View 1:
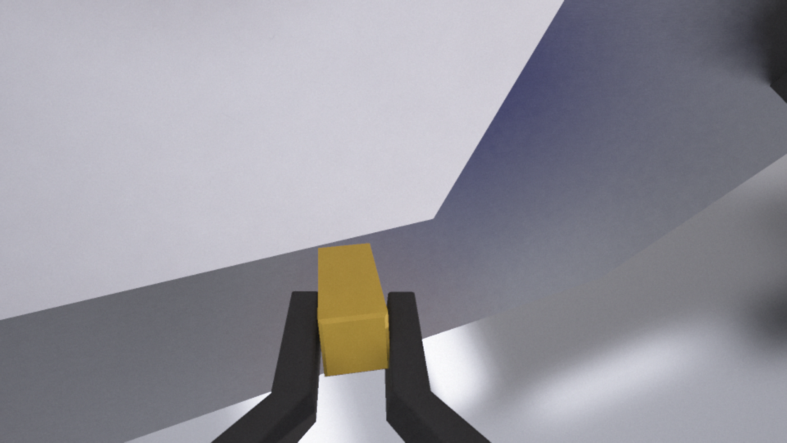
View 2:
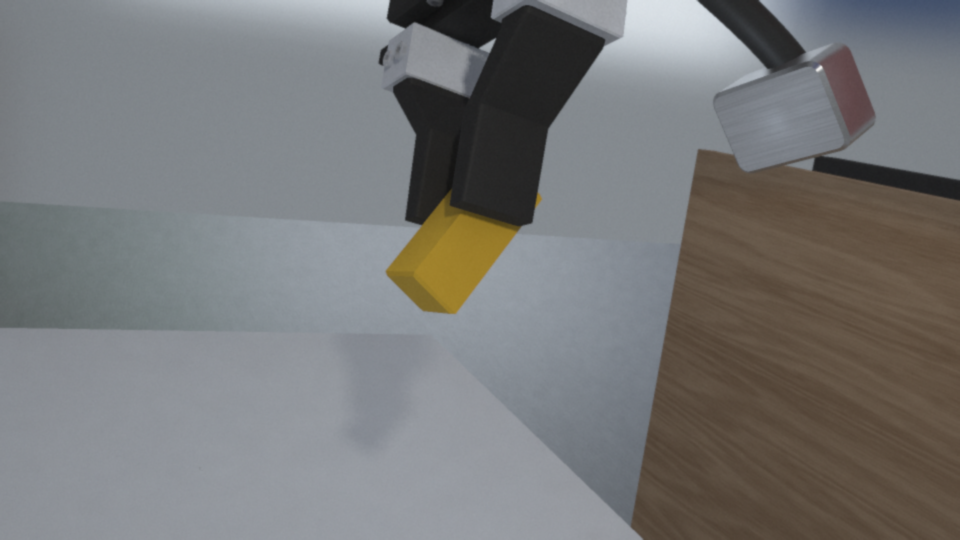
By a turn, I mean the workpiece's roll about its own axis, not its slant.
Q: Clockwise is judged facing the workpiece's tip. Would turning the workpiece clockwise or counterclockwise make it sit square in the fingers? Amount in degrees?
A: Counterclockwise, 4.9°
